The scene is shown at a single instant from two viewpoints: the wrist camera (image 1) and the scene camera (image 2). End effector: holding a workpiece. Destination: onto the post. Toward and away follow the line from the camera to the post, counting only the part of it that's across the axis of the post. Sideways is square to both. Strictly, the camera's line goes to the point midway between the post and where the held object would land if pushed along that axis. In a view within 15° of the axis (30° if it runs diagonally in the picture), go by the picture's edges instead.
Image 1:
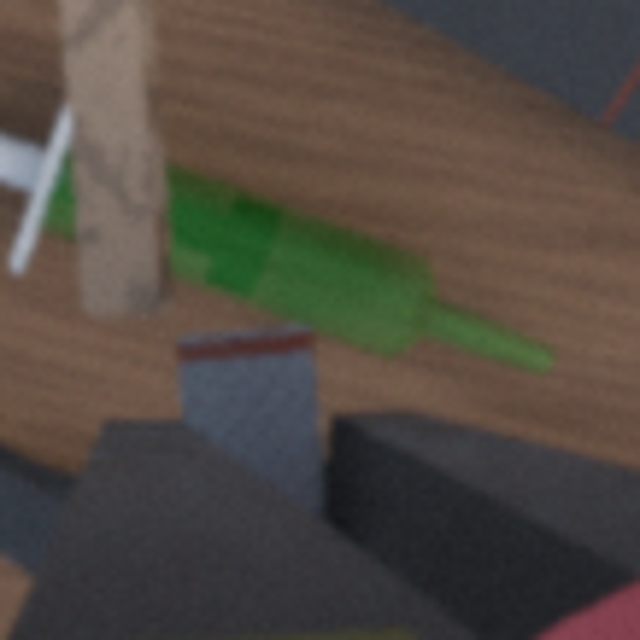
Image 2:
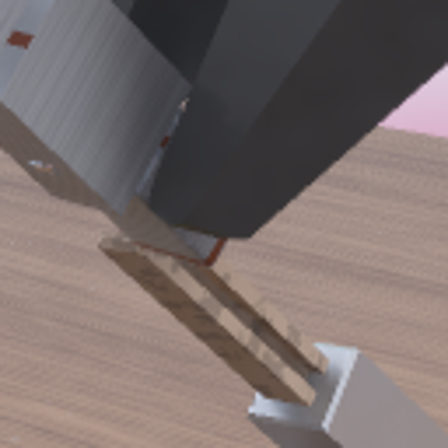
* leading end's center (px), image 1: (245, 331)
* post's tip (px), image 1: (129, 316)
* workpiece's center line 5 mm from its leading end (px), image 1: (250, 387)
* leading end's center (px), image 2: (196, 216)
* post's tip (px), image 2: (126, 222)
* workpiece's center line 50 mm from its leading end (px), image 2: (5, 26)
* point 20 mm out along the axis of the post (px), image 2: (49, 151)
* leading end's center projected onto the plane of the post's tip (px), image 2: (204, 223)
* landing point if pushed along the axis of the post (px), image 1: (243, 307)
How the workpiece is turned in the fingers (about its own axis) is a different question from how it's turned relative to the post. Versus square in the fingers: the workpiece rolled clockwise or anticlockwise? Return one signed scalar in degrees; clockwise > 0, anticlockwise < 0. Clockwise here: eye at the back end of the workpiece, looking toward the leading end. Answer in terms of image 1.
-17.6
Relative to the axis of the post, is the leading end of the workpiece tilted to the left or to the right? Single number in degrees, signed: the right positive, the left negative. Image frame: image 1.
-1.4
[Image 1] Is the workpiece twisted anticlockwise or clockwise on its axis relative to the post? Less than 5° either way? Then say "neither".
clockwise
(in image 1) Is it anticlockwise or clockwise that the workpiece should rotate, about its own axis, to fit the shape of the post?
anticlockwise
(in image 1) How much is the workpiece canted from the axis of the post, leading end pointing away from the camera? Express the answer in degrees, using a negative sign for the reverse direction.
0.3
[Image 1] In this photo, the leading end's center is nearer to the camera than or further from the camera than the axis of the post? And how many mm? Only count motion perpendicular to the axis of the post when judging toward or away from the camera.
nearer, 3 mm
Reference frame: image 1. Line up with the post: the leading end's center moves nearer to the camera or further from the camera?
further
